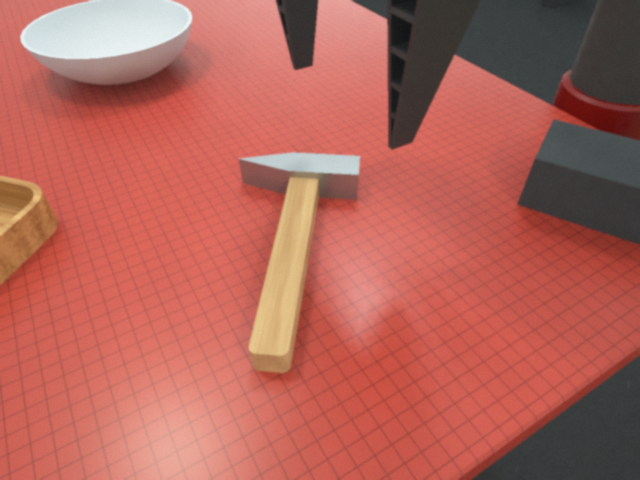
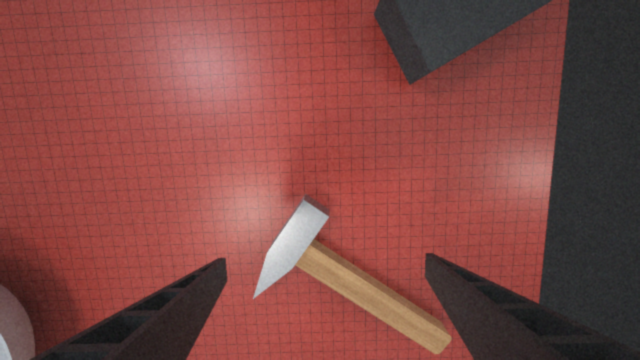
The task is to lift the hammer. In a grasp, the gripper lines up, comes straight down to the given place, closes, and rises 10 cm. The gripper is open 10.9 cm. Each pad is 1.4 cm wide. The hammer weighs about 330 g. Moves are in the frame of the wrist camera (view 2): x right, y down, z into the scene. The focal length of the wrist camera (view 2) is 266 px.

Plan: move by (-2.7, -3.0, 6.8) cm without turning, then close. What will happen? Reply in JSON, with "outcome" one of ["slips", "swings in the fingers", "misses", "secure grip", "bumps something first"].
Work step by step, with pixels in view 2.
Open fingertips: (222, 204) and (357, 200)
Their height above the table: 1.0 cm
Way in: clear.
The fingers overlap it by 1.3 cm from their tips.
They meet a corner or a slope.
That's too steep for friction to hold.
Answer: {"outcome": "slips"}

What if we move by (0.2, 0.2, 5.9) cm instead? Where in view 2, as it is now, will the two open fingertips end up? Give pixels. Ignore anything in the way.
(255, 246) and (397, 243)

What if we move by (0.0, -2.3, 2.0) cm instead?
(237, 221) and (412, 217)
